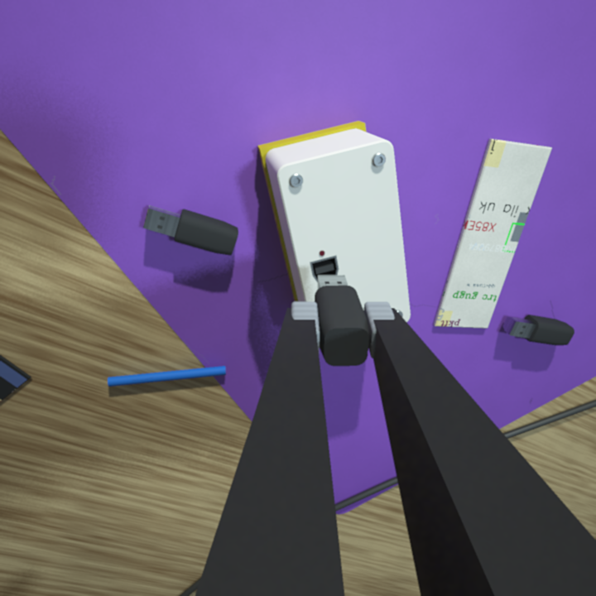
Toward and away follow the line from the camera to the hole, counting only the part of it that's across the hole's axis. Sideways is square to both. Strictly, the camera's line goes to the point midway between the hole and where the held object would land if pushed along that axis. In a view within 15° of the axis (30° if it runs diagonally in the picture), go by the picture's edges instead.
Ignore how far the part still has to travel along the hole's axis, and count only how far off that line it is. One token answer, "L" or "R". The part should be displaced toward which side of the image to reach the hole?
R
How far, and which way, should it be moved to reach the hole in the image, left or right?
1 mm right
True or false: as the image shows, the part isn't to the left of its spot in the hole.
False
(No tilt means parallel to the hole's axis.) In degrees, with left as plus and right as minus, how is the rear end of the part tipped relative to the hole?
+7°
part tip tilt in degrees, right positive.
7
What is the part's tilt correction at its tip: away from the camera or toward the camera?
The tip needs 4° toward the camera.
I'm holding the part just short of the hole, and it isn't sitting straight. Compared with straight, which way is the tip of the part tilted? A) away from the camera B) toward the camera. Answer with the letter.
A
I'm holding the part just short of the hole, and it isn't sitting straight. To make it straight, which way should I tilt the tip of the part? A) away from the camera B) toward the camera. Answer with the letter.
B
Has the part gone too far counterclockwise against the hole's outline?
No
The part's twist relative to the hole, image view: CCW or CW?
CW
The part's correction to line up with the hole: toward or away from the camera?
Away
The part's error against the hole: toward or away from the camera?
Toward
